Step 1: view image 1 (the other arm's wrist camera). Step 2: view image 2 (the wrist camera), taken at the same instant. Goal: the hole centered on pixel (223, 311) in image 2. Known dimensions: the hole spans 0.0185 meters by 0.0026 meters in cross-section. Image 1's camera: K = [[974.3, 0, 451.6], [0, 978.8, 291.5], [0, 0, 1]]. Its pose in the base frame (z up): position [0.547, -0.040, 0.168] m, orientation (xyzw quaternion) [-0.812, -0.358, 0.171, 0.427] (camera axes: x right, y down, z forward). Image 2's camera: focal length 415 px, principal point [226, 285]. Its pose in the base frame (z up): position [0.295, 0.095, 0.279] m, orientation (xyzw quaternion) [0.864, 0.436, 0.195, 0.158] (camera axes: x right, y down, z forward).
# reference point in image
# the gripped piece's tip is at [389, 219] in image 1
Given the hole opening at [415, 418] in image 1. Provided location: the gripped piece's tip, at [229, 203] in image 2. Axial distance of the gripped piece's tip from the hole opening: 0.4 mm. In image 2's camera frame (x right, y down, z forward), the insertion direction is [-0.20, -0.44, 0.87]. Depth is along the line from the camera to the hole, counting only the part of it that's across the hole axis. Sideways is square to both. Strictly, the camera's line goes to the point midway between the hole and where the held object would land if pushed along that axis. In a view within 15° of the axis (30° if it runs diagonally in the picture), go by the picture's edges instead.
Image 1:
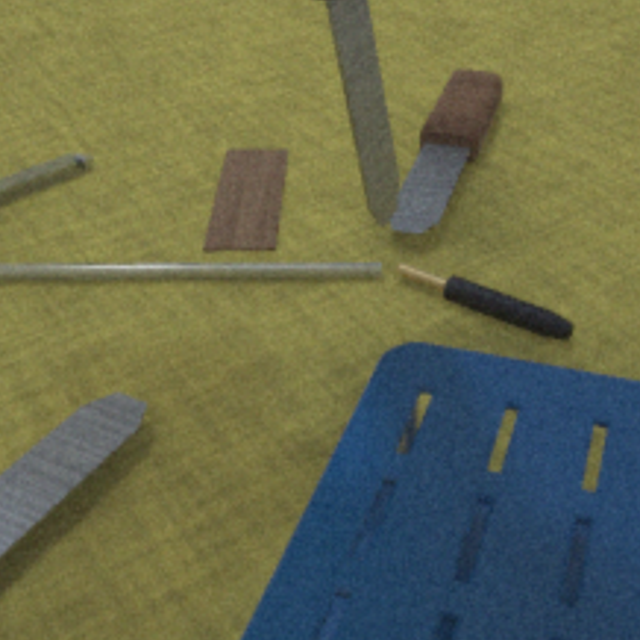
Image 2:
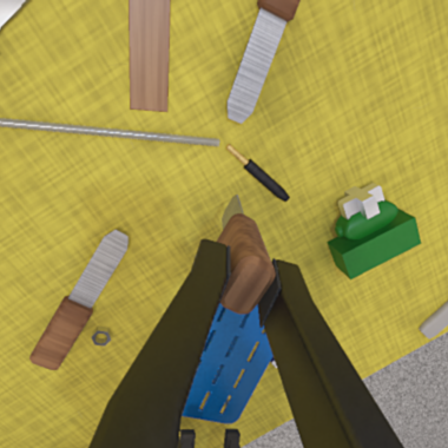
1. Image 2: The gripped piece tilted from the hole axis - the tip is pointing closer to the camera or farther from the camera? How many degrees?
Farther, 5.3°
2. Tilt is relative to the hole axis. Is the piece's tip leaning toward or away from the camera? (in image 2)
It's leaning away from the camera.
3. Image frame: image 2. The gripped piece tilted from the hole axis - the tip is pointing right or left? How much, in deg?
Right, 7.2°
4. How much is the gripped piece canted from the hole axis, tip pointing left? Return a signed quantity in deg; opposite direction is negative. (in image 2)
-7.2
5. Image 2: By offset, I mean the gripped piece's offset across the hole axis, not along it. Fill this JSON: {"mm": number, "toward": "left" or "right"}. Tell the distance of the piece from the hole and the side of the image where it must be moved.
{"mm": 34.1, "toward": "left"}
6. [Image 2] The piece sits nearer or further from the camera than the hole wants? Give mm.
Nearer, 66.4 mm.
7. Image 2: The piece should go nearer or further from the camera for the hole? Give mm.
Further, 66.4 mm.
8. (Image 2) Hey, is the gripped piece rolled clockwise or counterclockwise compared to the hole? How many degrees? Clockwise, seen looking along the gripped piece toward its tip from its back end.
Clockwise, 6.9°
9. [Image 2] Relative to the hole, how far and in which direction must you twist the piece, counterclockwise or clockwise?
Twist it 6.9° counterclockwise.
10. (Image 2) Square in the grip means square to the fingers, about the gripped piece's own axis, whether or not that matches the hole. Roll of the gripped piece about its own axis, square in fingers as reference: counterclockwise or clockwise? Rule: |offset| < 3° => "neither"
Clockwise
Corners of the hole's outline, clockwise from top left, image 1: [421, 387], [433, 389], [408, 451], [395, 449]
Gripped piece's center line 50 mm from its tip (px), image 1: [353, 31]
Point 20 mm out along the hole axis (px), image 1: [415, 336]
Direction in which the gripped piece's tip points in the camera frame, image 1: [0.13, 0.81, 0.57]
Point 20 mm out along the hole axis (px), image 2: [229, 326]
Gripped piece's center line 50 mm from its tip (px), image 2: [234, 228]
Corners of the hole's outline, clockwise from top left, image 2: [227, 299], [230, 300], [220, 322], [216, 321]
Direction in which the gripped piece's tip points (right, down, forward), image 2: [-0.05, -0.42, 0.90]
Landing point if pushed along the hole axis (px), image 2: [228, 203]
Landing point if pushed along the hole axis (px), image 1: [389, 220]
